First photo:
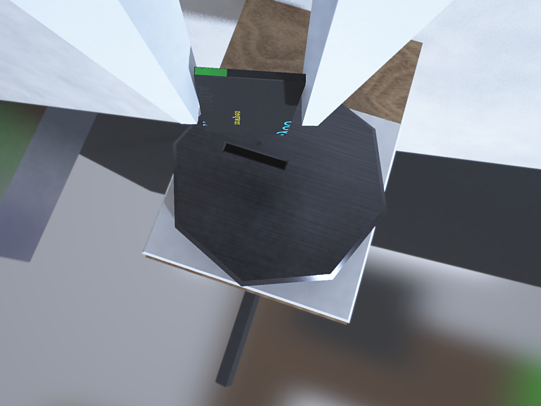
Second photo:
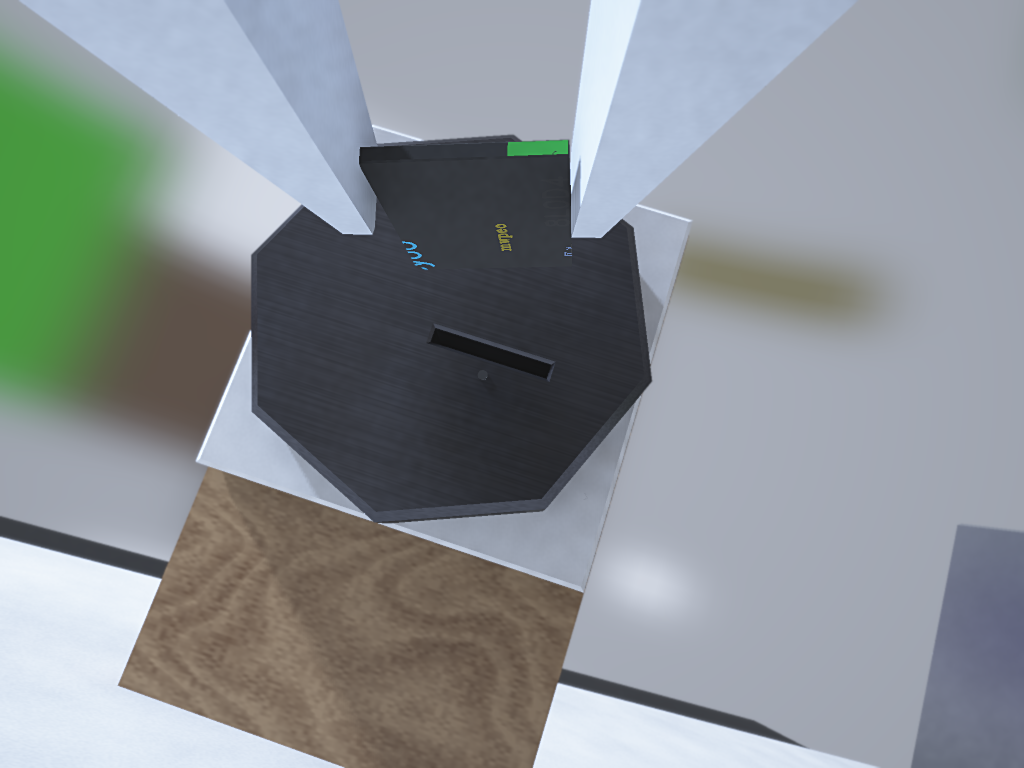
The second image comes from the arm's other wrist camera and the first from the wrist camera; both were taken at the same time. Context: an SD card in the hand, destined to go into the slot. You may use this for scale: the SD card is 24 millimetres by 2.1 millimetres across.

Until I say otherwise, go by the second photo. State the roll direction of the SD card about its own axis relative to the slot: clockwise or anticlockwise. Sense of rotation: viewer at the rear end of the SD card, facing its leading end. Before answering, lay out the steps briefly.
Across its leading end, its midline runs from [418, 263] to [571, 260]
Matched to the slot, that would run from [422, 242] to [568, 282]
So it's rolled about 17° anticlockwise
So: Anticlockwise

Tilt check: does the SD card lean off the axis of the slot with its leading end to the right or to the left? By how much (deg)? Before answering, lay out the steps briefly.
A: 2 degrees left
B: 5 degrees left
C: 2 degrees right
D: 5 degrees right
Leading end at [494, 262]
30 mm back along its center line: [465, 160]
If it were straight, that would be at [489, 164]
The difference has a component of 23.9 px to the left
At about 8.72 px/mm, that's 23.9 / 8.72 = 2.7 mm
Its rear end leans asin(2.7 / 30) = 5° that way, so its leading end points to the right
So: D

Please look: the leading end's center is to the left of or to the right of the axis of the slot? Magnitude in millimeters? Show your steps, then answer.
Leading end at [494, 262], slot at [490, 352]
Gap along the axis ≈ 36.8 mm
Pushed straight in, it lands at [497, 329]
Its miss has a component of 8.9 px to the right
Scale that way ≈ 4.89 px/mm
Offset = 8.9 / 4.89 = 1.8 mm
So: 1.8 mm right

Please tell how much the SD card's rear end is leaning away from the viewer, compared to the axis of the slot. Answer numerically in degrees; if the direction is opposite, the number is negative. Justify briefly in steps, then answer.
Leading end at [494, 262]
30 mm back along its center line: [465, 160]
If it were straight, that would be at [489, 164]
The difference has a component of 6.6 px away from the viewer
At about 7.96 px/mm, that's 6.6 / 7.96 = 0.8 mm
Its rear end leans asin(0.8 / 30) = 2° that way, so its leading end points toward the viewer
So: 2

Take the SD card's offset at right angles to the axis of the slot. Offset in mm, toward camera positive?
-4.8 mm

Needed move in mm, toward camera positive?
4.8 mm
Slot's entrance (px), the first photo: [255, 155]
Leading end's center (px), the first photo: [245, 130]
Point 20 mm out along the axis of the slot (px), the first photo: [253, 136]
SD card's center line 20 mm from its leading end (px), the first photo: [248, 99]
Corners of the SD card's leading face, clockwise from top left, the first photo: [204, 124], [286, 128], [286, 135], [204, 131]
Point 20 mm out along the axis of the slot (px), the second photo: [487, 323]
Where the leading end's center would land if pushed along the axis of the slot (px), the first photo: [251, 167]

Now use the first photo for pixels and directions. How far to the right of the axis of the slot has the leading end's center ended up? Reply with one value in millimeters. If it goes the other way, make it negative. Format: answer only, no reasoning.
-2.1
